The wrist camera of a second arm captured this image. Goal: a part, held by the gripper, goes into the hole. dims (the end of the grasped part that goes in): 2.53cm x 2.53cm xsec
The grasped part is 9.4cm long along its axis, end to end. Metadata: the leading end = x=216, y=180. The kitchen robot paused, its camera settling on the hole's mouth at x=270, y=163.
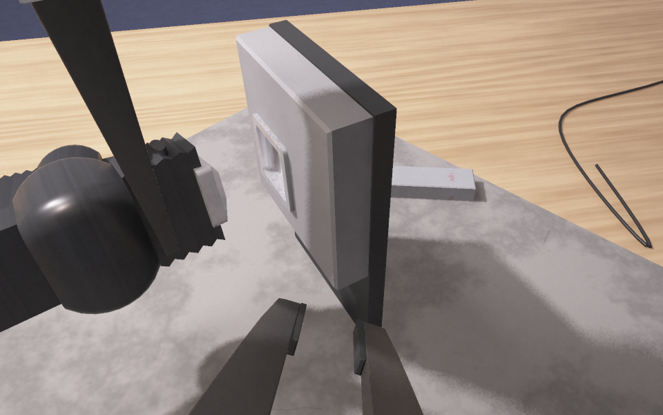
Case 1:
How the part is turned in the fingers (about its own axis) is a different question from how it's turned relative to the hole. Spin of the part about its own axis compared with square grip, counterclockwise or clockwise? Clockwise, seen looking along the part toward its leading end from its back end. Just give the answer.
Counterclockwise

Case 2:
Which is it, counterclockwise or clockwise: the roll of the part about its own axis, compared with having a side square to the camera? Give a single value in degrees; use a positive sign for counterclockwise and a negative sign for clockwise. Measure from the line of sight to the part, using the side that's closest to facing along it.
-26.6

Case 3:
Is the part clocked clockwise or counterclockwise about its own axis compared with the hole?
Counterclockwise

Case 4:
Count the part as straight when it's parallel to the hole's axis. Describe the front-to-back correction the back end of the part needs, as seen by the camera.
Leaning away from the camera

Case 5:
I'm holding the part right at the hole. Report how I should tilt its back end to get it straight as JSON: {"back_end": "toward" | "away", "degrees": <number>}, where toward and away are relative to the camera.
{"back_end": "away", "degrees": 5.9}

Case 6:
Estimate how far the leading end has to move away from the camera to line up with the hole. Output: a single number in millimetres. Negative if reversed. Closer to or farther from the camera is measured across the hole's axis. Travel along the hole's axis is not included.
2.4

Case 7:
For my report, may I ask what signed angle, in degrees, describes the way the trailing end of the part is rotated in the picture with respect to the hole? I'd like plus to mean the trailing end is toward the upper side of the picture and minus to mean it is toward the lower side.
-3.3°

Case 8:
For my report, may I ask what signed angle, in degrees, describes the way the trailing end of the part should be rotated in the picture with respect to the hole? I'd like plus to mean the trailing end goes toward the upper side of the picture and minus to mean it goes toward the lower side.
+3.3°

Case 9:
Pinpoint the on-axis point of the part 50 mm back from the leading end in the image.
x=87, y=234

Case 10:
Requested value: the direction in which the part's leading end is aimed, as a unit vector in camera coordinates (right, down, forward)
[0.82, -0.40, 0.42]

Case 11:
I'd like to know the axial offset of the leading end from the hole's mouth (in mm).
23.8 mm

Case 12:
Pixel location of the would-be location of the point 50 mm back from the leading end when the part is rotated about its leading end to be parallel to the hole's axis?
x=84, y=226

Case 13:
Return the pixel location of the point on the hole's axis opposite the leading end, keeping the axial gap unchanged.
x=216, y=182

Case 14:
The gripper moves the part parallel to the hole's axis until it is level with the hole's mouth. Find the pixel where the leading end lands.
x=271, y=161

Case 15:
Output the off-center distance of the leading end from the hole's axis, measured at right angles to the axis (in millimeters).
2.5 mm
